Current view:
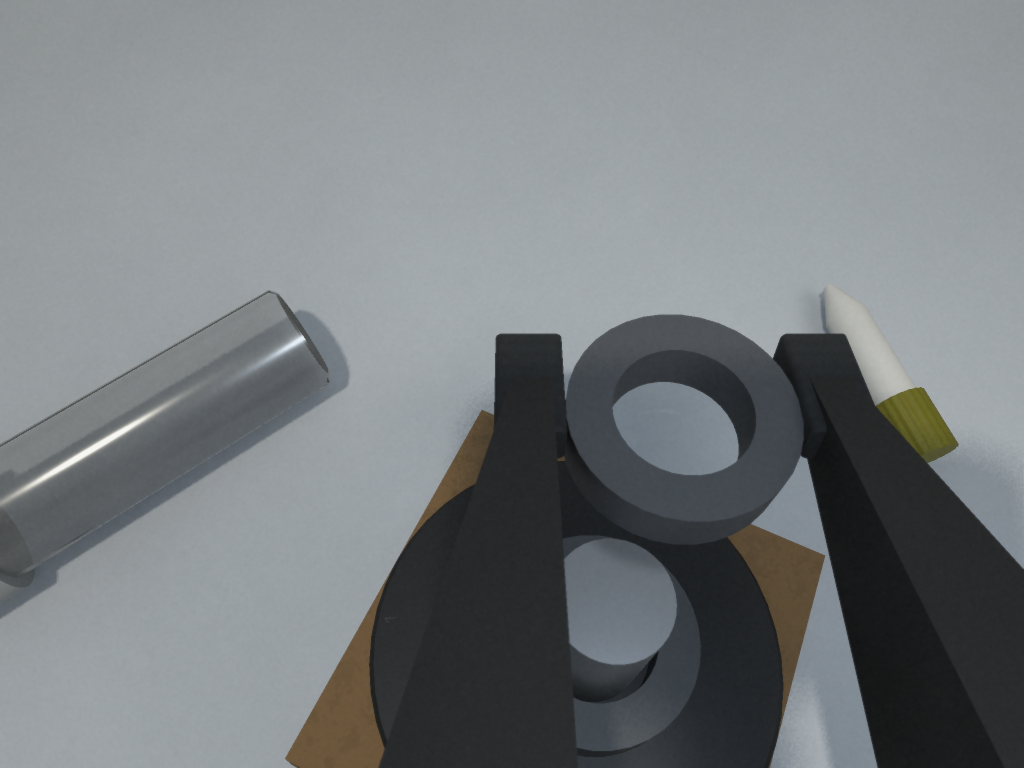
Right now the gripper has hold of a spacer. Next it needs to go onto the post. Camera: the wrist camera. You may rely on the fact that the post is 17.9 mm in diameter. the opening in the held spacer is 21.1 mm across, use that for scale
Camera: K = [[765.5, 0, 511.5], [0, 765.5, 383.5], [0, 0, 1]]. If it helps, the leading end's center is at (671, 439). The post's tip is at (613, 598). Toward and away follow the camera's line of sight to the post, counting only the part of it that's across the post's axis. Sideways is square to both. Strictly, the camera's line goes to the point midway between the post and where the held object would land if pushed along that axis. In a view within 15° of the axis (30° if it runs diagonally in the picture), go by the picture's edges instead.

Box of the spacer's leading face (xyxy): [561, 347, 781, 545]
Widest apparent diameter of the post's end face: 130 px
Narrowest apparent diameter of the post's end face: 120 px
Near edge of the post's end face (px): (587, 656)
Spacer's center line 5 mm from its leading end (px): (677, 423)
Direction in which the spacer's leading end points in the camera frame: [-0.02, 0.52, 0.85]
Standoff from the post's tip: 1.2 mm
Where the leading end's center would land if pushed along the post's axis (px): (669, 442)
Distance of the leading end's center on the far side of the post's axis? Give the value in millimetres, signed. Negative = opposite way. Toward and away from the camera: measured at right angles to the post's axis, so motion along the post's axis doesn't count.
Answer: 27.0
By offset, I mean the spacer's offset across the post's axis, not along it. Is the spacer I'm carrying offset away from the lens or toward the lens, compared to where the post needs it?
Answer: It's offset away from the lens.
